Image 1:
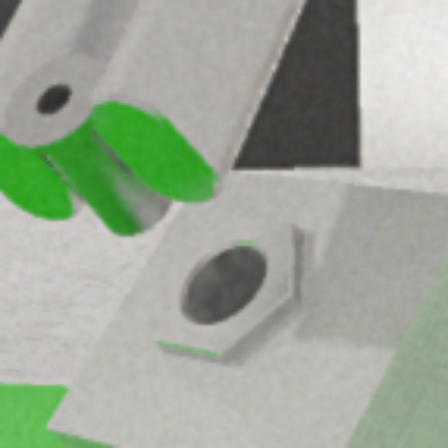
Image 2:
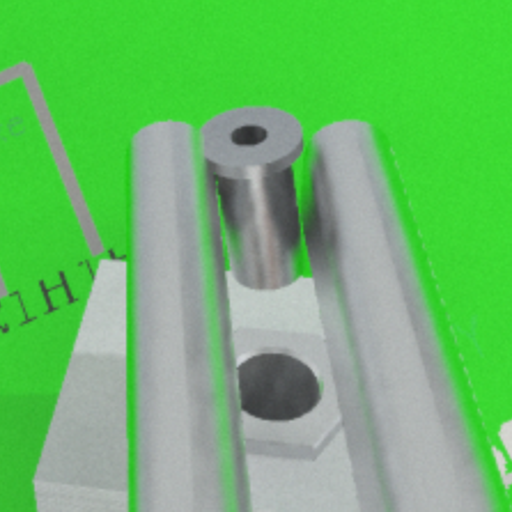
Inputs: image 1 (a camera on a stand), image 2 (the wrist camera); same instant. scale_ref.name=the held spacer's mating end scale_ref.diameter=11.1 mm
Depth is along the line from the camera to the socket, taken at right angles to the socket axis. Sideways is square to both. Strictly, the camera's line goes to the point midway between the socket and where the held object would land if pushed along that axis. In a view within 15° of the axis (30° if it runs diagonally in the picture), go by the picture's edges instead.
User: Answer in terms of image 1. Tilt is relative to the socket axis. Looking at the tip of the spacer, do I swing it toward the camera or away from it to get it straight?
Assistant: Toward
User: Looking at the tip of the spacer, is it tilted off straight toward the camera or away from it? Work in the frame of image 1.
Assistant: Away
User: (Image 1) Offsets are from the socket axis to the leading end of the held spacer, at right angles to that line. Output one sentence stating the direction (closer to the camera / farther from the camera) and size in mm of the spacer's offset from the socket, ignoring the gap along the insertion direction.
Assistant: The spacer is 2.0 mm closer to the camera.
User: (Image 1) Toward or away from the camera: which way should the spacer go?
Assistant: Away from the camera
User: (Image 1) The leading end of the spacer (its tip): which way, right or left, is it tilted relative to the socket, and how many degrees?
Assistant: Left, 2.1°
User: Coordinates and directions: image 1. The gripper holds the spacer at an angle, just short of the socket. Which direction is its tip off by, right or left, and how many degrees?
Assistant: Left, 2.1 degrees
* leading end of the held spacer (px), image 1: [139, 203]
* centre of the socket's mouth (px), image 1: [223, 281]
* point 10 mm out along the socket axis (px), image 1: [186, 240]
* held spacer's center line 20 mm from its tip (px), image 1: [65, 114]
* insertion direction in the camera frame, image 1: [0.52, 0.64, 0.57]
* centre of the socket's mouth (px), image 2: [274, 382]
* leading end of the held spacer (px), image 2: [267, 265]
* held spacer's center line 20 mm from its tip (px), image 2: [251, 154]
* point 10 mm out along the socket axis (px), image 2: [274, 334]
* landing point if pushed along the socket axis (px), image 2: [268, 371]
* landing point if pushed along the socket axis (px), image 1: [222, 295]
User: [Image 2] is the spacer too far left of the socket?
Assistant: yes
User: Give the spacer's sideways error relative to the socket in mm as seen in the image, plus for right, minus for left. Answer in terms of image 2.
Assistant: -1.0 mm
